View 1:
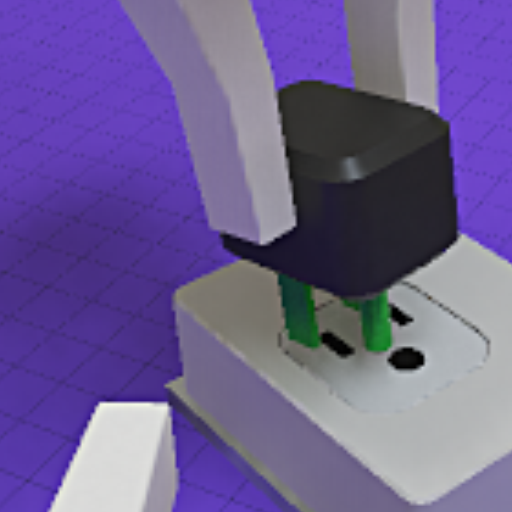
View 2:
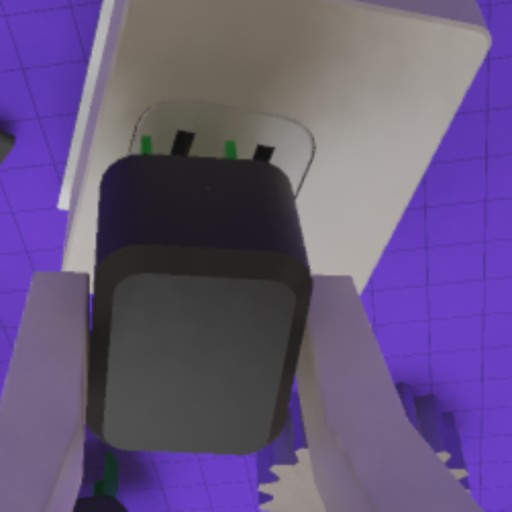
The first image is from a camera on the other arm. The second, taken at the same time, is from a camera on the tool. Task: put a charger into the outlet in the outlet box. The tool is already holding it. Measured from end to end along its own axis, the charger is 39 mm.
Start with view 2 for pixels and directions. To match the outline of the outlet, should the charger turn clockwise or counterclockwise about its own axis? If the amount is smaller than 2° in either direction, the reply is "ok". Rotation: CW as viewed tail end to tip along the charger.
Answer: Clockwise
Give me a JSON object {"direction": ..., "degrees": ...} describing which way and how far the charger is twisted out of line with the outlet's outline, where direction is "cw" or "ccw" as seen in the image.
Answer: {"direction": "ccw", "degrees": 8}
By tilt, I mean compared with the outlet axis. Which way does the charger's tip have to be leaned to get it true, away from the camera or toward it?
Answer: Toward
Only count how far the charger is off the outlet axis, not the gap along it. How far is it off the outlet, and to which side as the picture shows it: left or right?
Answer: 5 mm to the left
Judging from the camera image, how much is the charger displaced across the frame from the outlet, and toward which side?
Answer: 5 mm toward the left
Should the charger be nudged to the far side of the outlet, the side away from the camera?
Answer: Yes
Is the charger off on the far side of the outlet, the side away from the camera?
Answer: No
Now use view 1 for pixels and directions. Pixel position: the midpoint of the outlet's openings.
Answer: (384, 342)
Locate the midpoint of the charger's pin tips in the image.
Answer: (353, 335)
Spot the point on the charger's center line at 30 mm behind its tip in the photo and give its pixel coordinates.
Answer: (330, 172)
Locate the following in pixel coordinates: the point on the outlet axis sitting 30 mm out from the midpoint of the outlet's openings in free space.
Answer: (378, 191)
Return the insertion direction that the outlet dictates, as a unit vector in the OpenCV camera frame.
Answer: [0.01, 0.85, 0.53]
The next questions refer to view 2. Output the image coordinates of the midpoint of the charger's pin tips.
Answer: (183, 181)
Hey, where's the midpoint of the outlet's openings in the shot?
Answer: (212, 179)
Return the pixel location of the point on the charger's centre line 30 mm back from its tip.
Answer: (191, 316)
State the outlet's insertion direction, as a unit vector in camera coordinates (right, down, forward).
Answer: [0.03, -0.62, 0.78]
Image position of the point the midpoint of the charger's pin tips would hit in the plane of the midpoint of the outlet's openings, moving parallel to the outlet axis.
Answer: (183, 167)
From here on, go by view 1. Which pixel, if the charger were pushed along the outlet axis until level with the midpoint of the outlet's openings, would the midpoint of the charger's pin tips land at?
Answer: (354, 351)
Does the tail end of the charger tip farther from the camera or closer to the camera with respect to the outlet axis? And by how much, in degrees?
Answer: Farther, 7°
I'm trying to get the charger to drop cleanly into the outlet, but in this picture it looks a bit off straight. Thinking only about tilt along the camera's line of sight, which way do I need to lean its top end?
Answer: Toward the camera
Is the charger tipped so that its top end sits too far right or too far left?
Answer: left
